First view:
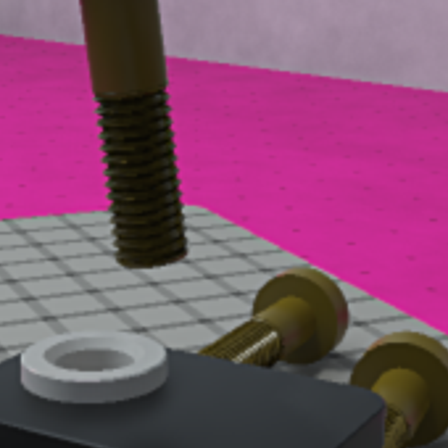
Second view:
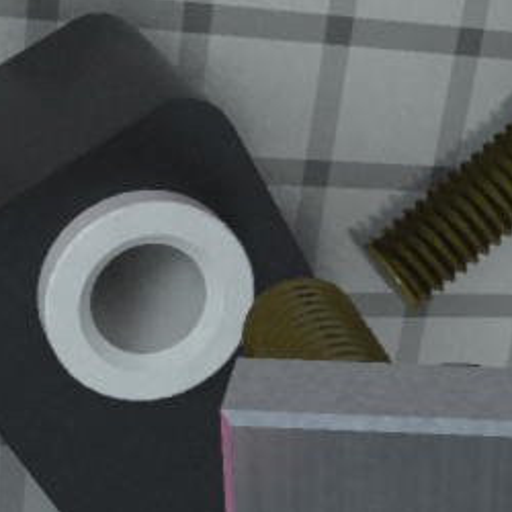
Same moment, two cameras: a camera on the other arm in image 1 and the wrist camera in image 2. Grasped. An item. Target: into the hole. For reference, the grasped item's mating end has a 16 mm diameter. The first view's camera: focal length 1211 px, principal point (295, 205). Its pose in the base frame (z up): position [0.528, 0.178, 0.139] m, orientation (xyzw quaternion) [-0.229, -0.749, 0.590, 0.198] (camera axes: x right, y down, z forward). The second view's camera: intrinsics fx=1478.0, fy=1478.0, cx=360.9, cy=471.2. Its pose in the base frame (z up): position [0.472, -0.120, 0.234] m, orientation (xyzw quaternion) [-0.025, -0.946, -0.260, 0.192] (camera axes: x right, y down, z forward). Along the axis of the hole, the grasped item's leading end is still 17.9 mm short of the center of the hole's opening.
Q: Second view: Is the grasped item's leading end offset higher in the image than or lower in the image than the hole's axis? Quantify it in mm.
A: higher, 1.4 mm

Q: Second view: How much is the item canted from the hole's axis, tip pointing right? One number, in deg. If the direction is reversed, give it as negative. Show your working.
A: Tip at (299, 331)
10 mm back along its center line: (317, 363)
If it were straight, that would be at (326, 364)
The difference has a component of 9.5 px left
At about 7.64 px/mm, that's 9.5 / 7.64 = 1.2 mm
Its back end leans asin(1.2 / 10) = 7° that way, so its tip points right
=> 7
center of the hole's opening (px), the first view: (94, 353)
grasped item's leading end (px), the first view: (152, 257)
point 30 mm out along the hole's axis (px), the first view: (93, 211)
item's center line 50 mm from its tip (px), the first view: (121, 19)
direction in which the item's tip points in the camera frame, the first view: [0.09, 0.96, 0.27]
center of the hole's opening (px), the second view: (153, 305)
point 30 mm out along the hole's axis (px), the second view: (218, 403)
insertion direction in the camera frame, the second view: [-0.38, -0.48, 0.79]
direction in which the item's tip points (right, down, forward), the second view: [-0.26, -0.47, 0.84]
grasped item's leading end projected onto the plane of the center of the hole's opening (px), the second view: (255, 279)
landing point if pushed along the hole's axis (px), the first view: (152, 338)

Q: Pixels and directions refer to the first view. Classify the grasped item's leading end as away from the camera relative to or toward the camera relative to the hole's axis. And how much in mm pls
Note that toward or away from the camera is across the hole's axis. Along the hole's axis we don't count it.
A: away, 8.7 mm

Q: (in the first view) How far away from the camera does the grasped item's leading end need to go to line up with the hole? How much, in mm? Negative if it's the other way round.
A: -8.7
